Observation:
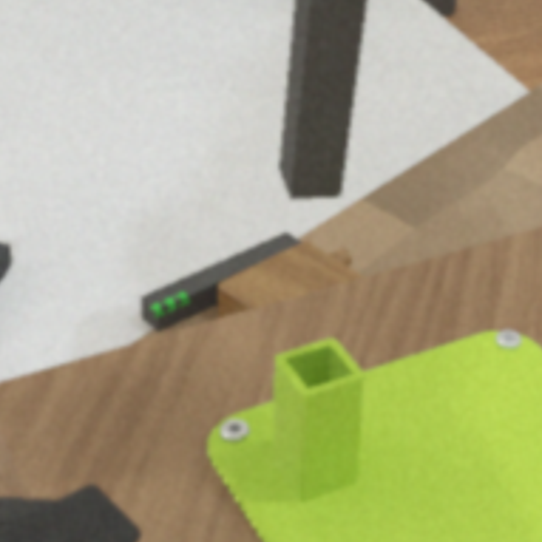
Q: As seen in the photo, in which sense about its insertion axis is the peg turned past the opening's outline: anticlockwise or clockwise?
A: clockwise

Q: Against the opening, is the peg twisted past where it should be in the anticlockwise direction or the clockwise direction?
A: clockwise

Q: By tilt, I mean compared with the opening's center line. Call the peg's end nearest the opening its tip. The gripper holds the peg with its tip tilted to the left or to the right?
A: The tip is tilted to the left.

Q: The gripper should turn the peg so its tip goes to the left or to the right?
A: So the tip goes to the right.

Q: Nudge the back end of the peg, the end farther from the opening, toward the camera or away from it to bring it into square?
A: Away from it

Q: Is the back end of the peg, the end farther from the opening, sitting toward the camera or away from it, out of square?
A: Toward the camera

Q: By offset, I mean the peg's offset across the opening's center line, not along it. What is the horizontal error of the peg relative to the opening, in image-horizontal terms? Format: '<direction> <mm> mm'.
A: left 2 mm

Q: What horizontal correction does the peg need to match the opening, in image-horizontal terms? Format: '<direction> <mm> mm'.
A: right 2 mm

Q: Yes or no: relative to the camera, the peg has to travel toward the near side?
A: Yes
